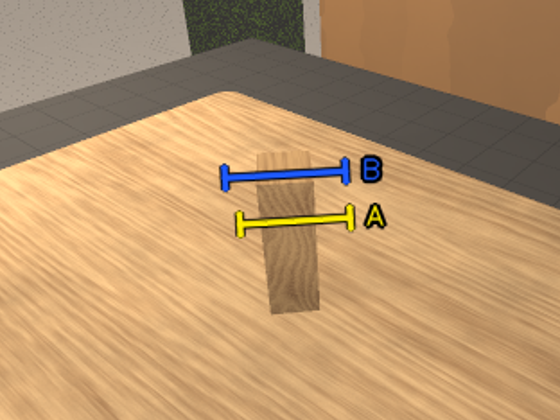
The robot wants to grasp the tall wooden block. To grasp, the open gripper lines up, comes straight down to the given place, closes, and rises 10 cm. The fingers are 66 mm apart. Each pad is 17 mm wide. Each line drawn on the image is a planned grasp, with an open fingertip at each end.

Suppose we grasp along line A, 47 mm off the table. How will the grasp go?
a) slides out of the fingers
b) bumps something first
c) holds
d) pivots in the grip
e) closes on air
c
